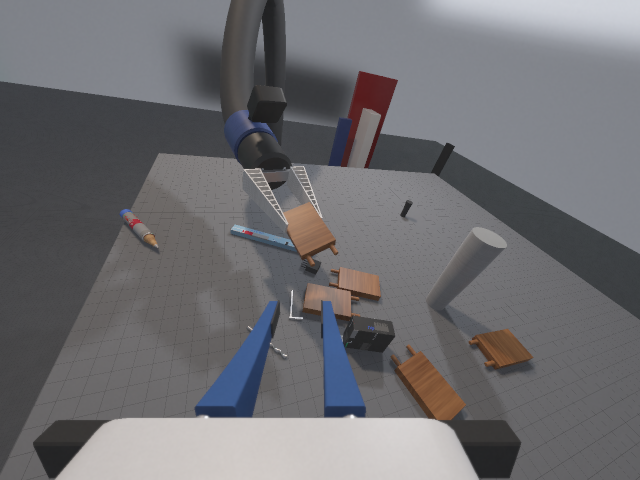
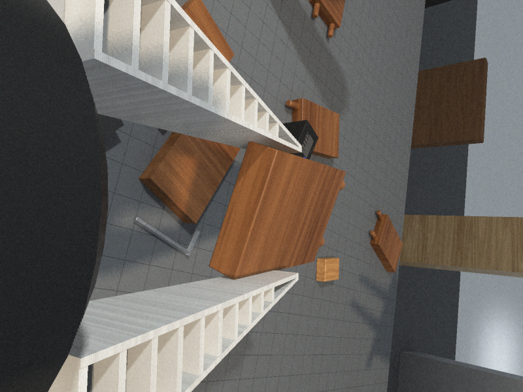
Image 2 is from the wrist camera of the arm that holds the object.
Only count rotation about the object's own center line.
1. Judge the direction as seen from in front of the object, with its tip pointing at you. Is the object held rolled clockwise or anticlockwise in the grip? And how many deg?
19° anticlockwise

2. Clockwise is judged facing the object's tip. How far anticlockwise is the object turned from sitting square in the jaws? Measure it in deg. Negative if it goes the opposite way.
+19

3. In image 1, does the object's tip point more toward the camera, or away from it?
Toward

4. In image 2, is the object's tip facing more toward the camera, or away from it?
Away
